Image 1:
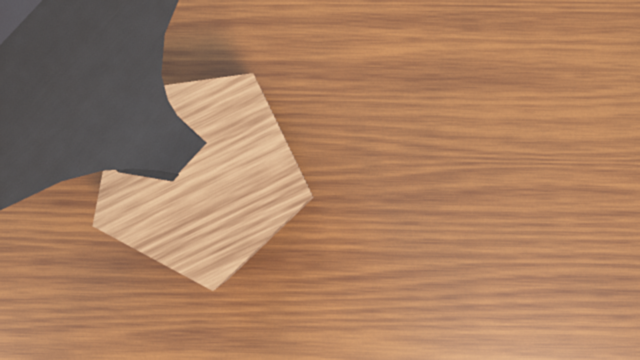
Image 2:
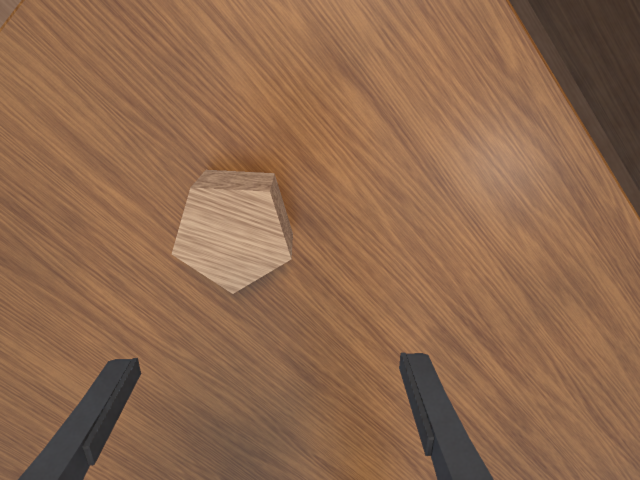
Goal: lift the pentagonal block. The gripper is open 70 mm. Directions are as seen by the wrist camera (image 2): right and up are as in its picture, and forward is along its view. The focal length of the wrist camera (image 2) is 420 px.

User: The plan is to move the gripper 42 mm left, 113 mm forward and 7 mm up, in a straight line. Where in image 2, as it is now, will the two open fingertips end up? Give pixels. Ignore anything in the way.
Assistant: (151, 289) and (282, 287)

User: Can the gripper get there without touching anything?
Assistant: Yes
